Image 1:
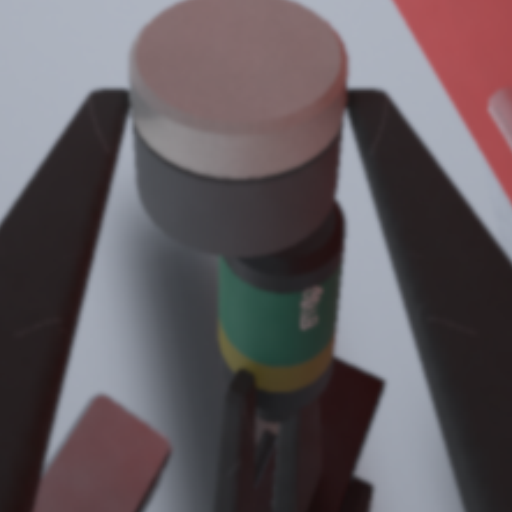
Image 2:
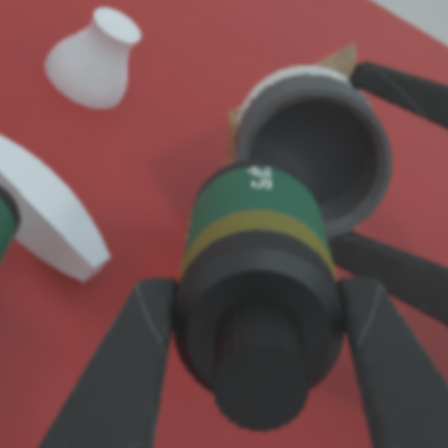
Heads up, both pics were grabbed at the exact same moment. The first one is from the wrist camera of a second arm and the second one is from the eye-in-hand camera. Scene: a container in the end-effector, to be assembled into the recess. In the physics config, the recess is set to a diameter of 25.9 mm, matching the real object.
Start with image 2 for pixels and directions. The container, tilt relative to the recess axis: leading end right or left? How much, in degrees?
0.0°
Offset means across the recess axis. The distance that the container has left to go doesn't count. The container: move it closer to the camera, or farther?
Closer
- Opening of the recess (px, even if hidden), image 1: [237, 171]
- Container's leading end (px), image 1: [282, 213]
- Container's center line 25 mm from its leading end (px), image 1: [278, 304]
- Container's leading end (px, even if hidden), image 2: [255, 217]
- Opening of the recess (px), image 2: [313, 165]
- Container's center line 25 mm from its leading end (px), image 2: [257, 278]
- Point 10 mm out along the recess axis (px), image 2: [317, 181]
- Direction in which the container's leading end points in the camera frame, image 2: [0.01, -0.22, 0.97]
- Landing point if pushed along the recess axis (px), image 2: [254, 180]
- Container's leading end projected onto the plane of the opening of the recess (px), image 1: [286, 129]
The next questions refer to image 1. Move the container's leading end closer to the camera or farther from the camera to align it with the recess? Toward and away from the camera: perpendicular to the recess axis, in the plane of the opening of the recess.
Closer
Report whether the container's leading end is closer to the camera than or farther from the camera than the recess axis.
Farther
